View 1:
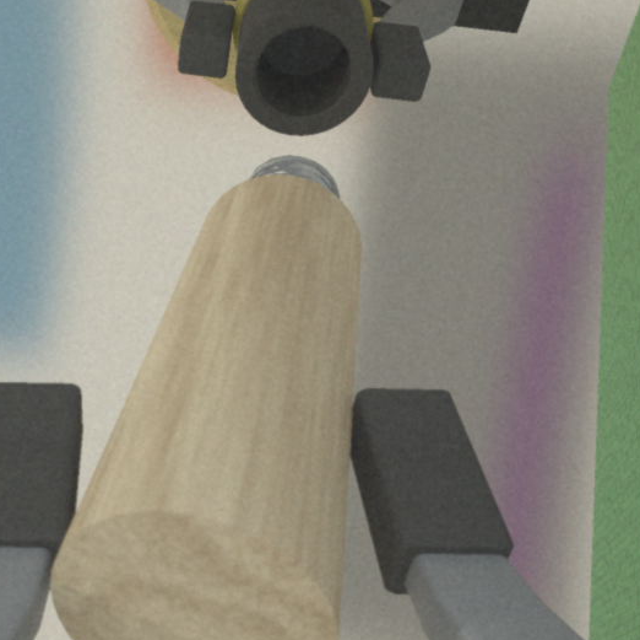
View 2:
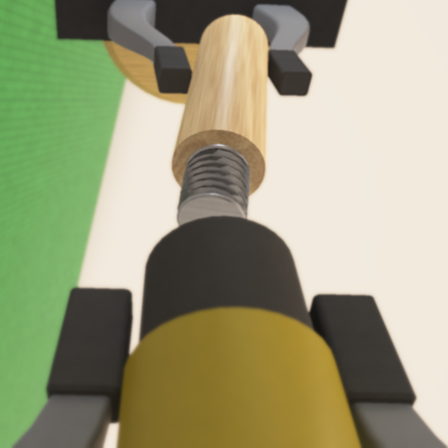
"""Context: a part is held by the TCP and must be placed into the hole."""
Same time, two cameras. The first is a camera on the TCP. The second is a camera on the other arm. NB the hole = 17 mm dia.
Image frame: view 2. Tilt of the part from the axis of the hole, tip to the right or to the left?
Left
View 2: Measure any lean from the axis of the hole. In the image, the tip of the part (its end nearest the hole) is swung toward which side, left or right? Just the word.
left
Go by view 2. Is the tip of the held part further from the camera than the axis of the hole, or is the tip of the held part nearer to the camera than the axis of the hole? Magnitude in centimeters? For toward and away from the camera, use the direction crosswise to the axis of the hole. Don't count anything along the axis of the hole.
0.91 cm further
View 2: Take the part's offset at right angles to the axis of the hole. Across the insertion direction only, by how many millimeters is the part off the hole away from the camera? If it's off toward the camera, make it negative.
+9.1 mm
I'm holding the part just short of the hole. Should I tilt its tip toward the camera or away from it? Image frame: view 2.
Toward the camera.
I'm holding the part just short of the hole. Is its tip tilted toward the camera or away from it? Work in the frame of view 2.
Away from the camera.
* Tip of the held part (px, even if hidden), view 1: (291, 199)
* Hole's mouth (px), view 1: (303, 74)
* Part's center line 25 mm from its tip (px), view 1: (274, 271)
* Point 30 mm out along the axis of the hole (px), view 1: (305, 158)
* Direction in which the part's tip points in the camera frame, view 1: [0.25, -0.50, 0.83]
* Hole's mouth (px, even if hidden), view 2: (219, 277)
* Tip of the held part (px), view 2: (210, 222)
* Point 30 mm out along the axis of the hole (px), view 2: (210, 181)
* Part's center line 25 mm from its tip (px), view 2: (219, 153)
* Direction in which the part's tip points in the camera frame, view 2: [-0.14, 0.69, -0.71]
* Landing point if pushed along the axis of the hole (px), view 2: (218, 316)
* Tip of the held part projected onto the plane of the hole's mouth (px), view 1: (291, 119)
